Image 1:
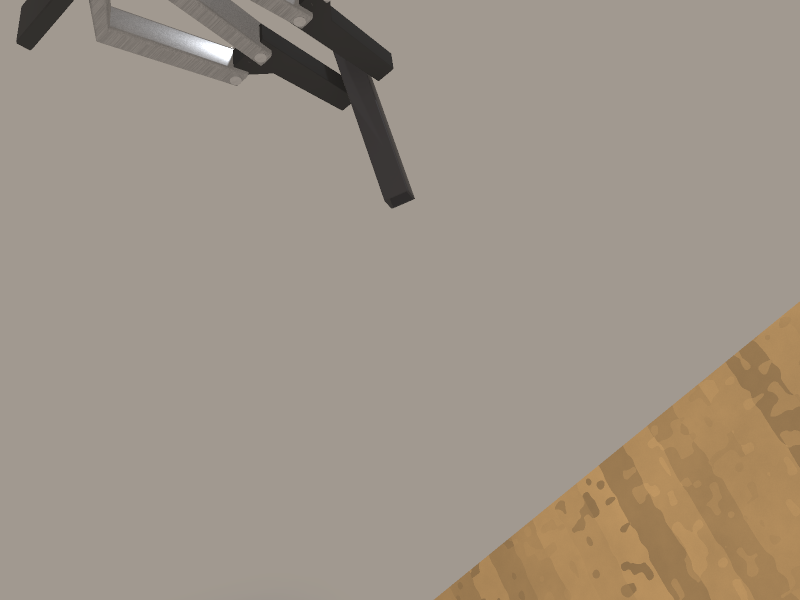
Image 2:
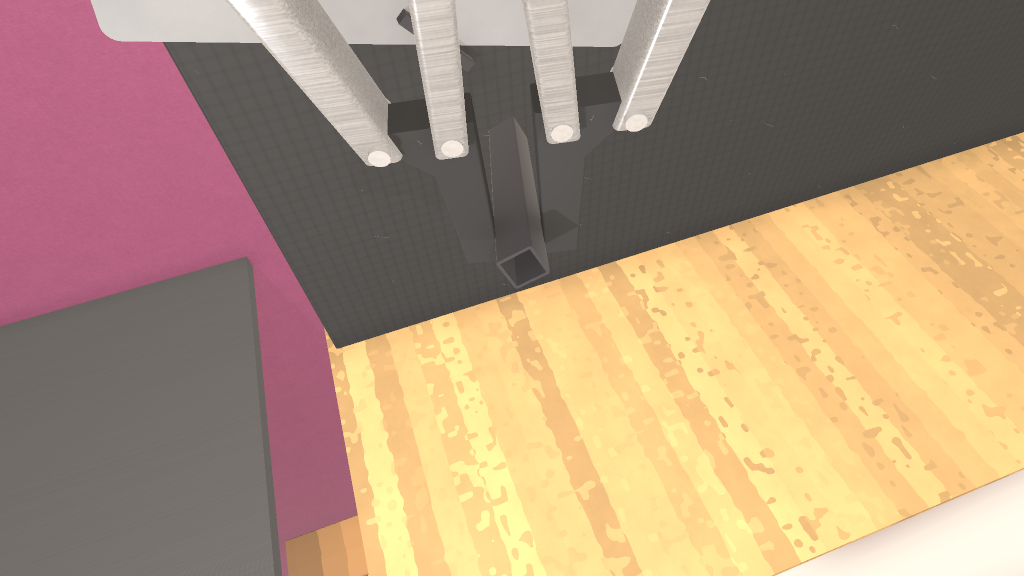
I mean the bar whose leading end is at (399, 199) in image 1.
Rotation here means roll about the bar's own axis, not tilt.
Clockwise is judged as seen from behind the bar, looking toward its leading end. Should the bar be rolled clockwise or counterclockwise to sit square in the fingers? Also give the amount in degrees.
Clockwise, 23.7°
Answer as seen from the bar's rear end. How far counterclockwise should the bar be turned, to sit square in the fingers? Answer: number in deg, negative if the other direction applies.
-23.7
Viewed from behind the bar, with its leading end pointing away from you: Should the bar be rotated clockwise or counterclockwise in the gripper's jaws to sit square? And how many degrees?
Clockwise, 23.7°
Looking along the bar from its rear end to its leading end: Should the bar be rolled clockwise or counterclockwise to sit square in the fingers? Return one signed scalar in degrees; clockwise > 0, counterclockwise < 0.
23.7
